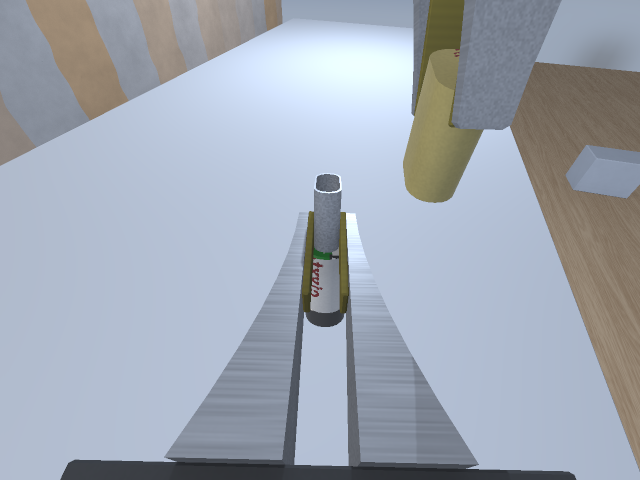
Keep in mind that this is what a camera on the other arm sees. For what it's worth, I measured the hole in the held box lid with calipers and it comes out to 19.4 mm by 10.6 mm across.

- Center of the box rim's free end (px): (328, 182)
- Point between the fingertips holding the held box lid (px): (449, 122)
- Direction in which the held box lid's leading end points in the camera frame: [-0.01, 0.62, 0.79]
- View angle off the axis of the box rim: 69°
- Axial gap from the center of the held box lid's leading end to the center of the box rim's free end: 4.2 mm
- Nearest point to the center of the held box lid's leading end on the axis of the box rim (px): (328, 169)
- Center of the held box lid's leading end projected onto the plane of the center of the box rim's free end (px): (424, 189)
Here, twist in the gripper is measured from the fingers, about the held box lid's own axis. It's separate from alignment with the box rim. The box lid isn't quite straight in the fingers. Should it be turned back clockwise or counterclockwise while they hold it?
It should be turned back counterclockwise, 4 degrees.
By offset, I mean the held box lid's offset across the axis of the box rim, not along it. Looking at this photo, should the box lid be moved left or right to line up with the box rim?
It should be moved left.
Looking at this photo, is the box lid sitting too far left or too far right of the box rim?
It's sitting too far right.
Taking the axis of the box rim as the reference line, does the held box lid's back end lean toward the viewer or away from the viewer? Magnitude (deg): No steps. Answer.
20° toward
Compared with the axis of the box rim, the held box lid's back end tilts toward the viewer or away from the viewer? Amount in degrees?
20° toward
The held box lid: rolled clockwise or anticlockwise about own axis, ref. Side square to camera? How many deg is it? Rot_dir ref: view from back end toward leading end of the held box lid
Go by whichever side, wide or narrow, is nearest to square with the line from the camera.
19° anticlockwise
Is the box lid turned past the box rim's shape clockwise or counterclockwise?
clockwise
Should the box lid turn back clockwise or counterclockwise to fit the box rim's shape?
counterclockwise
